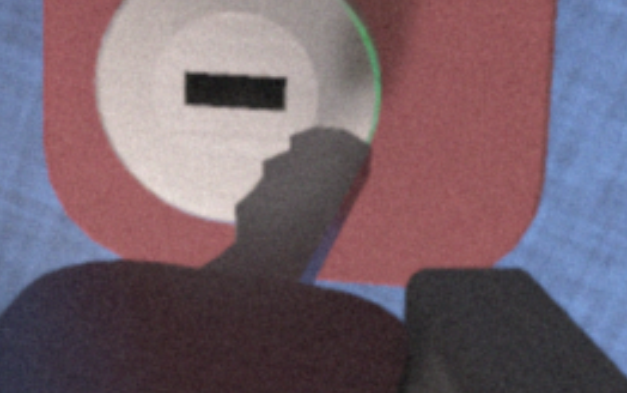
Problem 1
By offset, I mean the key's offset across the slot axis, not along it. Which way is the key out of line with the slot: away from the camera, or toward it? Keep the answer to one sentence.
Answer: It is out of line away from the camera.
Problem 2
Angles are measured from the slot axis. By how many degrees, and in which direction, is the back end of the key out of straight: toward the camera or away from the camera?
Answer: 2.3°, away from the camera
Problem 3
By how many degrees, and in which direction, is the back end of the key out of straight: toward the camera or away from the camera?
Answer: 2.3°, away from the camera
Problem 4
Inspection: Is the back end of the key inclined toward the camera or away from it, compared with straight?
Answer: The back end is inclined 2.3° away from the camera.
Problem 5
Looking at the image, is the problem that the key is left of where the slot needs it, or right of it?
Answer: It's right of it.
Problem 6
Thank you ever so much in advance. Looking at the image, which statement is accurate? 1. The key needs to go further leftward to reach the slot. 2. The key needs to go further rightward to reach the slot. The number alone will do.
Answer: 1
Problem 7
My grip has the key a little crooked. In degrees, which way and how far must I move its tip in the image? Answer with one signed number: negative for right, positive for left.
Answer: 8.8°
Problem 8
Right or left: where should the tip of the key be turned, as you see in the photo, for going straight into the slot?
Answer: left
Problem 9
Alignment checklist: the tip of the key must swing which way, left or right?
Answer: left
